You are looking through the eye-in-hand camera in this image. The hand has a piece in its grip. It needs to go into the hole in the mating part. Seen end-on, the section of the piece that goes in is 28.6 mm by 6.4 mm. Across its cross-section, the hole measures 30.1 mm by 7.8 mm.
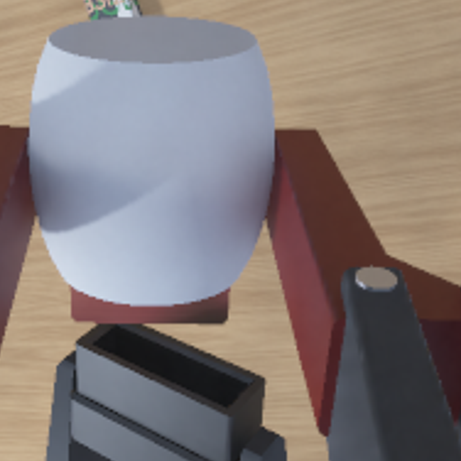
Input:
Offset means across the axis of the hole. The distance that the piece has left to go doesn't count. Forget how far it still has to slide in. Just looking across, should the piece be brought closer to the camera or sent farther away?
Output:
closer

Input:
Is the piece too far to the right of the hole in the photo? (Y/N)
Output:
N

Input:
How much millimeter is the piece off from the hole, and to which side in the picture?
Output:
3.5 mm to the left

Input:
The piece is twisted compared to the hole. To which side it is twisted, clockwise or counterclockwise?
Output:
Counterclockwise

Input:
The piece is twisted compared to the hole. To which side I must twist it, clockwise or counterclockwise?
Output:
Clockwise
